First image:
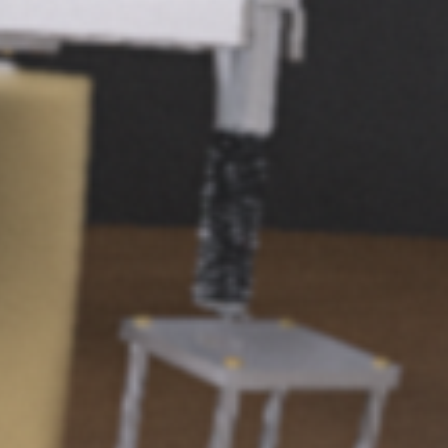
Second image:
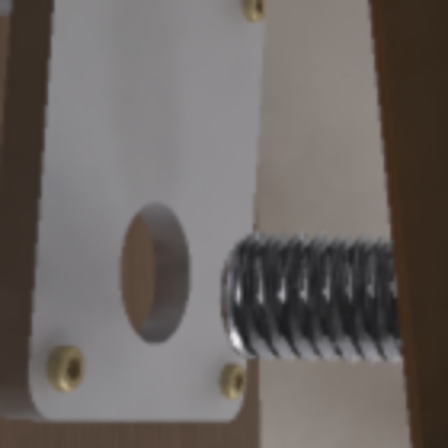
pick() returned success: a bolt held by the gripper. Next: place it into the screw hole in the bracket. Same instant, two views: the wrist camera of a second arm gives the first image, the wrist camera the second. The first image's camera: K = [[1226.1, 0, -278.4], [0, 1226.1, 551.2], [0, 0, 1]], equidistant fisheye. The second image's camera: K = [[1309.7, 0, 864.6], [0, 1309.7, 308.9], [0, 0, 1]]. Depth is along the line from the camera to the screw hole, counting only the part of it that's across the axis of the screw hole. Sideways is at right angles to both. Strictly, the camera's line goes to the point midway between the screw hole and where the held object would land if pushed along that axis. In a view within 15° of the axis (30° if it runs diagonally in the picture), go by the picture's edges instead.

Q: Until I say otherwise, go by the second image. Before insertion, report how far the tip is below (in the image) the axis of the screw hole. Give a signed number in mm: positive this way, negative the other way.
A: 2.5

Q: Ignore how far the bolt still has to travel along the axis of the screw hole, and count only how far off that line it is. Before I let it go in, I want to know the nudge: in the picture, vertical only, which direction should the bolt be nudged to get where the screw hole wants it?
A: Up

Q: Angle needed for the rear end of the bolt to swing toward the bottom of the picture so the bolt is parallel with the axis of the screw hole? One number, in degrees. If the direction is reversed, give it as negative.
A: 0
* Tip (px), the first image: [220, 303]
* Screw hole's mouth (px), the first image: [221, 342]
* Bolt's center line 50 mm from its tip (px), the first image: [241, 111]
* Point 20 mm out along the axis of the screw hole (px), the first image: [231, 268]
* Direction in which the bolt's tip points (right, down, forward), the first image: [-0.02, 0.92, 0.40]
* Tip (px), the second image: [247, 295]
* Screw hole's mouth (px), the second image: [157, 273]
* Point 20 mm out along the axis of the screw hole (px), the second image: [324, 276]
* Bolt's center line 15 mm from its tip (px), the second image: [371, 298]
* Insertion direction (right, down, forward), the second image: [-1.00, -0.02, -0.04]
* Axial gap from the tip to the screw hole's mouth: 10.7 mm
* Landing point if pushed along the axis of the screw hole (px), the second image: [157, 293]
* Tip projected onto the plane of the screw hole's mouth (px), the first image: [215, 343]
